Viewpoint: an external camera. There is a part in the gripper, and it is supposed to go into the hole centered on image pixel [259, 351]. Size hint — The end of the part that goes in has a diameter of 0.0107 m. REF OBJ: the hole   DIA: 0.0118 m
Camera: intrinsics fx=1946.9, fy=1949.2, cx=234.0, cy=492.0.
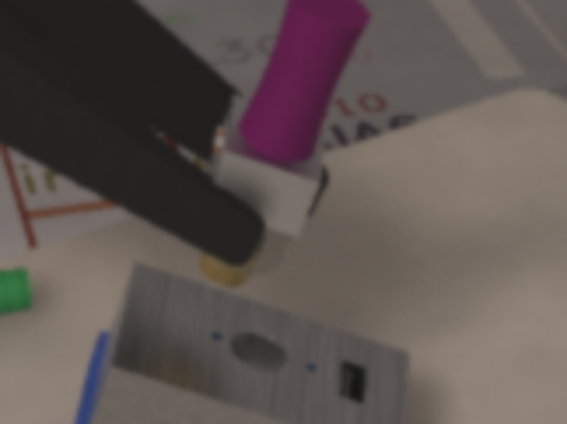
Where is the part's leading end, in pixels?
[223, 271]
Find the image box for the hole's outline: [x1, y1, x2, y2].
[231, 332, 287, 370]
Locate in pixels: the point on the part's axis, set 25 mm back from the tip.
[265, 165]
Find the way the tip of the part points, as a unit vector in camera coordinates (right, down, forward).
[-0.32, 0.72, 0.62]
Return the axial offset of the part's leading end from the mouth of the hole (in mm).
12
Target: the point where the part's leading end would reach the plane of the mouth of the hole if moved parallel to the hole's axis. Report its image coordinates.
[204, 317]
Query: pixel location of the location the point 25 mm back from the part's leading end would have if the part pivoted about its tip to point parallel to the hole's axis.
[265, 165]
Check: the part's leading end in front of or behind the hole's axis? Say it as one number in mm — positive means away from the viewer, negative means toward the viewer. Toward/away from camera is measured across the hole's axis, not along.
+4
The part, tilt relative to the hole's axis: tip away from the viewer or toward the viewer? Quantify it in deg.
0°
